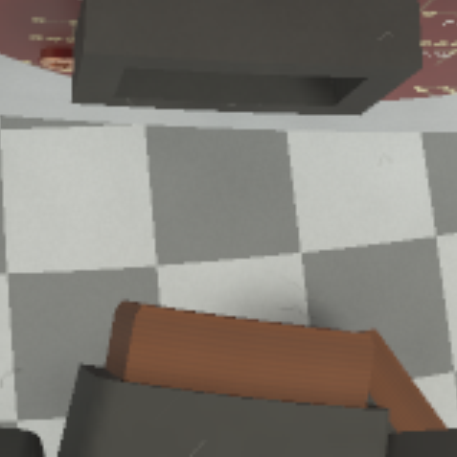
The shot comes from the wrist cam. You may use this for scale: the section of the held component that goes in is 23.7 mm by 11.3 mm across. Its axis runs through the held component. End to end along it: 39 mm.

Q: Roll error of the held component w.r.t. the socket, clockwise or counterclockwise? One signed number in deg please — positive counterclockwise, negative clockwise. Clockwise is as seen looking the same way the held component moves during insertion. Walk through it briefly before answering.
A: Across its tip, its midline runs from (132, 302) to (349, 331)
Matched to the socket, that would run from (131, 301) to (352, 331)
So it's rolled about 5° clockwise
Final answer: -5
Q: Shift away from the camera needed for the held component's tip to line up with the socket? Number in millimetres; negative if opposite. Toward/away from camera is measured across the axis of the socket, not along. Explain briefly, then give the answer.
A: Tip at (243, 318), socket at (236, 89)
Gap along the axis ≈ 25.1 mm
Pushed straight in, it lands at (244, 78)
Its miss has a component of 10.7 px towards the camera
Scale that way ≈ 2.32 px/mm
Offset = 10.7 / 2.32 = 4.6 mm
Final answer: +4.6
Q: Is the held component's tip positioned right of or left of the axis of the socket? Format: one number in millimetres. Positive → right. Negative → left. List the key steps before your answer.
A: Tip at (243, 318), socket at (236, 89)
Gap along the axis ≈ 25.1 mm
Pushed straight in, it lands at (244, 78)
Its miss has a component of 7.5 px right
Scale that way ≈ 9.44 px/mm
Offset = 7.5 / 9.44 = 0.8 mm
Final answer: +0.8
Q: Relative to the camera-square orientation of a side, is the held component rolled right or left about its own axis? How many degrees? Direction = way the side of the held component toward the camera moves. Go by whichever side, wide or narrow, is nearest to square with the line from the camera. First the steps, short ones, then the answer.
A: Across its tip, its midline runs from (132, 302) to (349, 331)
Square to the camera, that would run from (131, 301) to (357, 332)
So it's rolled about 16° right
Final answer: Right, 16°
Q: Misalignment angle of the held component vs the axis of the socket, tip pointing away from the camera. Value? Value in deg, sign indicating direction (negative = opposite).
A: -3
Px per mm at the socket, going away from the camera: 2.2
